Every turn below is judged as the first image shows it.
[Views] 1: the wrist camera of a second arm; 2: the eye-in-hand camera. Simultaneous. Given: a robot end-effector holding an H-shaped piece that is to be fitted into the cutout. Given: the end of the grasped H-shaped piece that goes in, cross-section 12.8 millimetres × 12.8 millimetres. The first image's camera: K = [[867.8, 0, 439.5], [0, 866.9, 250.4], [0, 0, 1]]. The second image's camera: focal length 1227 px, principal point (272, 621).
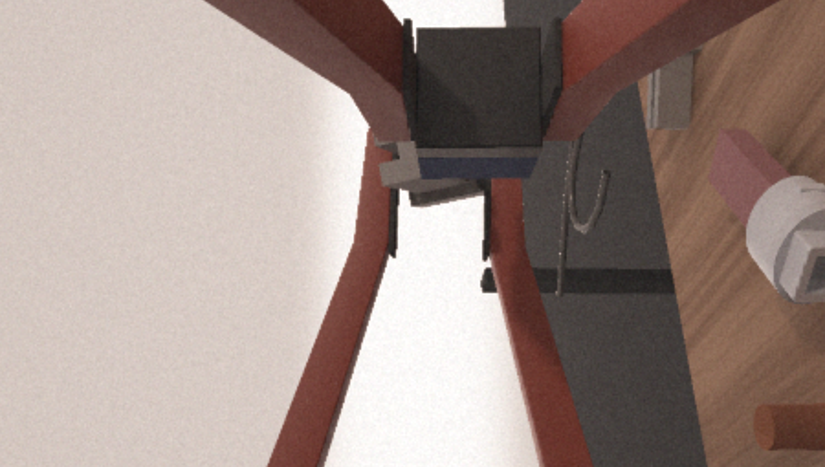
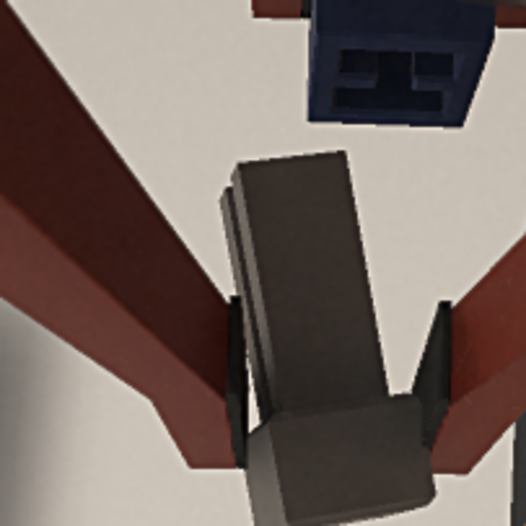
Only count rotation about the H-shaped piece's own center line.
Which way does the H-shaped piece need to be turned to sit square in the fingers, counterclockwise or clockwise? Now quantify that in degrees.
Clockwise, 13°
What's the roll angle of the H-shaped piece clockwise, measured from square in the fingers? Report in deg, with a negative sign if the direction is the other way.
-13
